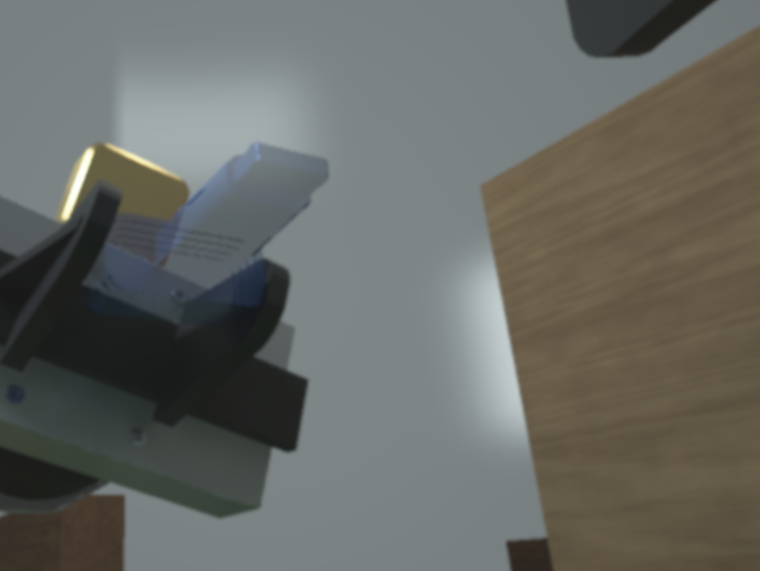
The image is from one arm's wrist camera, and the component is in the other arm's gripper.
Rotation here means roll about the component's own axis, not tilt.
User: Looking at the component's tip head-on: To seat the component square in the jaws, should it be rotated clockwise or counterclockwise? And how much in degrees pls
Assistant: 17° clockwise
